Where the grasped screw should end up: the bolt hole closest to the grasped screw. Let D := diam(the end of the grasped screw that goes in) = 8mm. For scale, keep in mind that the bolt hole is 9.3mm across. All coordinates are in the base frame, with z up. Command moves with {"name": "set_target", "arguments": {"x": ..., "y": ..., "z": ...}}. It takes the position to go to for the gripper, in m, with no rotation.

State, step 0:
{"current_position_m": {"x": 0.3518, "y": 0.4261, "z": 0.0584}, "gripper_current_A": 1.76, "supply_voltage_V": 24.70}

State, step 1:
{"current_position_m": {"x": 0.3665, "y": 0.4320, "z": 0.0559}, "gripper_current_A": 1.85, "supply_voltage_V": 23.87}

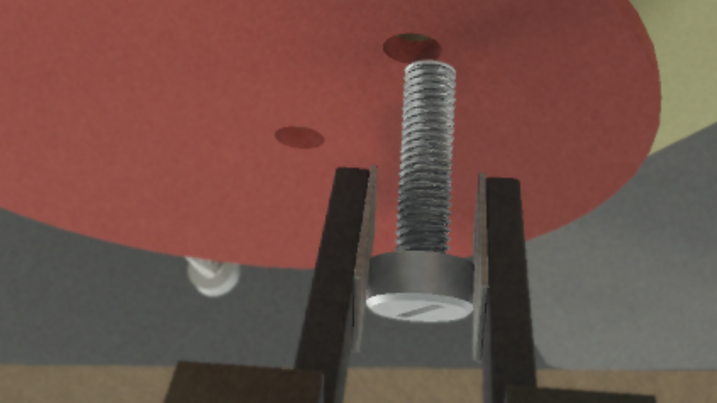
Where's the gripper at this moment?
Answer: {"x": 0.3665, "y": 0.4320, "z": 0.0559}
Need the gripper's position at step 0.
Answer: {"x": 0.3518, "y": 0.4261, "z": 0.0584}
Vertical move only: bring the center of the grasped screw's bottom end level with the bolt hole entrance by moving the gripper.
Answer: {"name": "set_target", "arguments": {"x": 0.3665, "y": 0.4320, "z": 0.0522}}
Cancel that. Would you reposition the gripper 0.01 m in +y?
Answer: {"name": "set_target", "arguments": {"x": 0.3665, "y": 0.4420, "z": 0.0559}}
